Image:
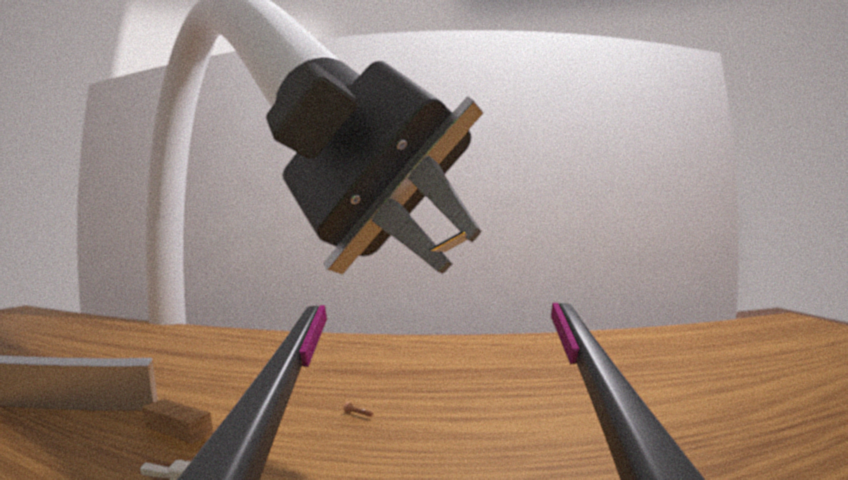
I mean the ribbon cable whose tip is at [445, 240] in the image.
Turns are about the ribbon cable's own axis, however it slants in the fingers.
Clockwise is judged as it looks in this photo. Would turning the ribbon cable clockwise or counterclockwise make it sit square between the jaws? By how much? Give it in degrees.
Counterclockwise, 18.4 degrees
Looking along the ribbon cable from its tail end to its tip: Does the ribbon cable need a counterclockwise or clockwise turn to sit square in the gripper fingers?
Clockwise
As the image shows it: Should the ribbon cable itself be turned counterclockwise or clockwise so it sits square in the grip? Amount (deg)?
Counterclockwise, 18.4 degrees
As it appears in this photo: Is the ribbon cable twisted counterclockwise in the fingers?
No
